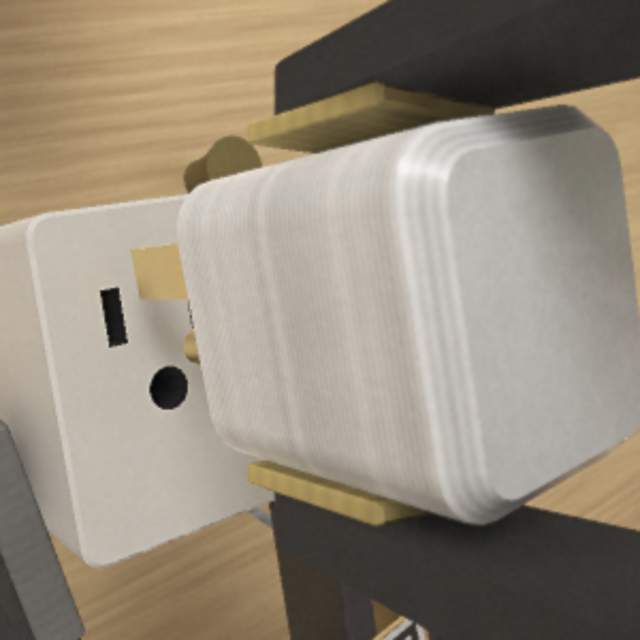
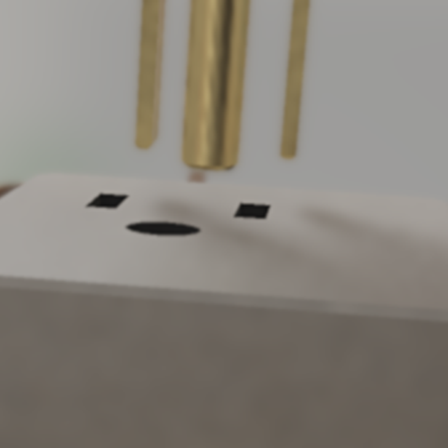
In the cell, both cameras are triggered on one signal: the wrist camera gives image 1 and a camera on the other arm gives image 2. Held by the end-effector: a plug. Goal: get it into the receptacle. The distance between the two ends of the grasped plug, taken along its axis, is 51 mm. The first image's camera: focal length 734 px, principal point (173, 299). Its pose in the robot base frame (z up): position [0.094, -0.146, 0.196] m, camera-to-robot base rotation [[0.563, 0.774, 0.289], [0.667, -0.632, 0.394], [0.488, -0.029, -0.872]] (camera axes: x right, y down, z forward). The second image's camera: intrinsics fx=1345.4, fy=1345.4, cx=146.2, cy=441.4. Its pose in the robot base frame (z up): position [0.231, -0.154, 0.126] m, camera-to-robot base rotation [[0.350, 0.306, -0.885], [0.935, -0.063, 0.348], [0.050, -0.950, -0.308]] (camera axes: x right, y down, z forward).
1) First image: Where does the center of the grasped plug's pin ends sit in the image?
(188, 302)

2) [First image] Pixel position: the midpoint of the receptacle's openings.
(162, 345)

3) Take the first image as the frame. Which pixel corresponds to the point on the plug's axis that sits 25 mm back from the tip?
(316, 303)

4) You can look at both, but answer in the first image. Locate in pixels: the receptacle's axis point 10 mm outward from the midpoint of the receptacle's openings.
(201, 350)

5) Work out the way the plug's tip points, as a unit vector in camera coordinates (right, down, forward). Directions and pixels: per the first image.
[-0.50, 0.00, 0.87]

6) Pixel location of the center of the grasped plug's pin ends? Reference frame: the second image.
(213, 158)

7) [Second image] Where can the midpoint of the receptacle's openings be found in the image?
(172, 215)

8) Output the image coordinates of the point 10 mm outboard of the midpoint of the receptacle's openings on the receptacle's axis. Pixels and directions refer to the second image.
(178, 92)

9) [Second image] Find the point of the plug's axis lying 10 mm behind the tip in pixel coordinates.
(221, 37)

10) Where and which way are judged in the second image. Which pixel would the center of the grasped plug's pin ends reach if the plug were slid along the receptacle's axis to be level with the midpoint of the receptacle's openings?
(210, 207)

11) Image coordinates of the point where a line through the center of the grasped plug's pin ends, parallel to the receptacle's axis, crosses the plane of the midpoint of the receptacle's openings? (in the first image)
(172, 302)

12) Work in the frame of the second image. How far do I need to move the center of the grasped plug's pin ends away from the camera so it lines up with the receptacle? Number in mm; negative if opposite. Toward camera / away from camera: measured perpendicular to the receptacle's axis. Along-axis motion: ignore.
-5

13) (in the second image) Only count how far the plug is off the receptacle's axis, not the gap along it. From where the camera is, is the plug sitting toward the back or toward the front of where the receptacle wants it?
back

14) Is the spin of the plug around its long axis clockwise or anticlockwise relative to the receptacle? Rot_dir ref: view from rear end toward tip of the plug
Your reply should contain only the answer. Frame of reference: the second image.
anticlockwise

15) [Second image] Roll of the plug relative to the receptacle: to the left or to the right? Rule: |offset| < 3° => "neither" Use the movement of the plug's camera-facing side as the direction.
neither

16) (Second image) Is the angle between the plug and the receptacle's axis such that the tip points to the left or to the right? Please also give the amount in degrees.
0°

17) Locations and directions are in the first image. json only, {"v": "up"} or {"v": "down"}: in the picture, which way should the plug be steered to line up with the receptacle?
{"v": "down"}

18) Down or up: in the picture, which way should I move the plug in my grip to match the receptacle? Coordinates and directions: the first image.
down
